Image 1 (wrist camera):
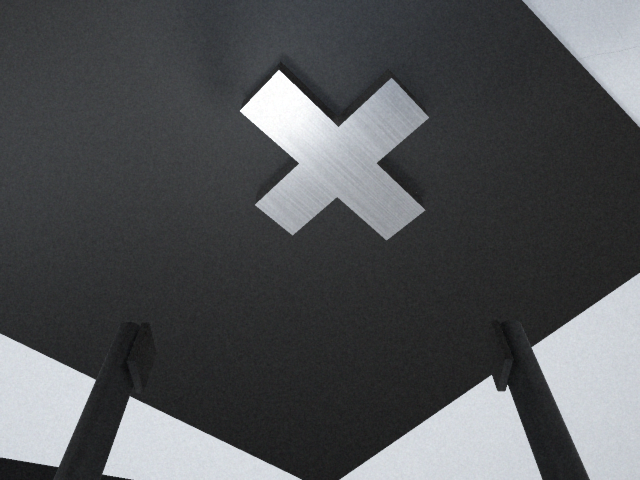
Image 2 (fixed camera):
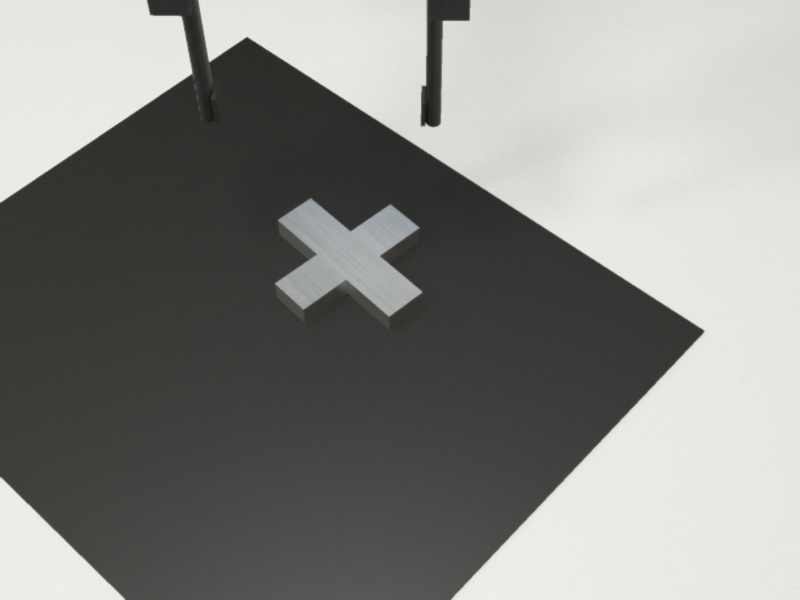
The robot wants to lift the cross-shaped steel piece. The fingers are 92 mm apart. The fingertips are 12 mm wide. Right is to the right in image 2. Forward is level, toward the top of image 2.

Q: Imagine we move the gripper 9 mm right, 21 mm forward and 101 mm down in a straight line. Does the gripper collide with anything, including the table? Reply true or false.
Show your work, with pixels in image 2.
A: Path of the gripper's tip: [321, 116] to [350, 226]
Height above the table: 114 mm to 13 mm
Nothing is in the way.
Answer: false
